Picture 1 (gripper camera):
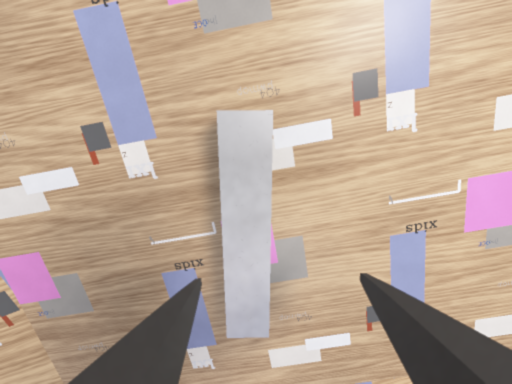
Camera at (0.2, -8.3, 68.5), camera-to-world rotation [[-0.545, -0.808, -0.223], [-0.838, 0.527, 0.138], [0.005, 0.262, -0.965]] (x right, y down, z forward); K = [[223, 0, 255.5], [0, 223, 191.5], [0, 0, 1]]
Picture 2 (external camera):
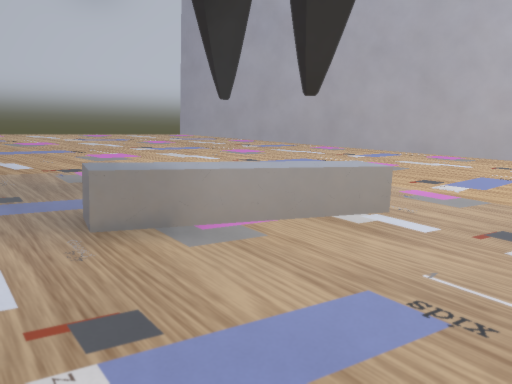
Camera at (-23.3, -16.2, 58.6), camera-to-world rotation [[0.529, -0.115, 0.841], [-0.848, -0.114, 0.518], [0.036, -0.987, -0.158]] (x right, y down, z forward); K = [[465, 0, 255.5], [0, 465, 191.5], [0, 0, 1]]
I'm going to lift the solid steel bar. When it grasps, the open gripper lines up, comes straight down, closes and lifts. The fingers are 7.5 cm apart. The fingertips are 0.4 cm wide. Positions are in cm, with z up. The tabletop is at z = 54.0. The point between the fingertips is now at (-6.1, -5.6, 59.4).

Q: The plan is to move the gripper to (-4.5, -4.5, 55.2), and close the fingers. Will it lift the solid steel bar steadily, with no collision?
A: Yes.

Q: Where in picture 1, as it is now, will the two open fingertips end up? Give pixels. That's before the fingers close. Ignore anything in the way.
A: (187, 228) and (303, 225)

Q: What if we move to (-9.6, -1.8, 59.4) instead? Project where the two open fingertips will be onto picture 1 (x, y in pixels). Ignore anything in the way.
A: (182, 362) and (322, 357)

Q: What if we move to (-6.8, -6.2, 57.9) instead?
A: (224, 267) and (362, 262)

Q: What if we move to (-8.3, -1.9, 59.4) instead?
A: (168, 345) and (313, 341)

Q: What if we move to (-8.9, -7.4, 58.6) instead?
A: (263, 292) and (405, 287)
